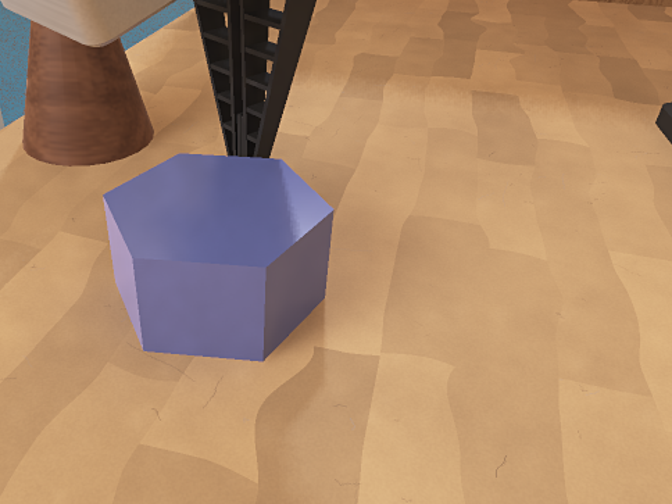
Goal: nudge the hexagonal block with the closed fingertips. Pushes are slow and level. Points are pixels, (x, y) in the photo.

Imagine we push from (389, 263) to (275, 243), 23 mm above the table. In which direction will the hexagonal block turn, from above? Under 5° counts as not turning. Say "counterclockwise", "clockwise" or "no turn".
no turn
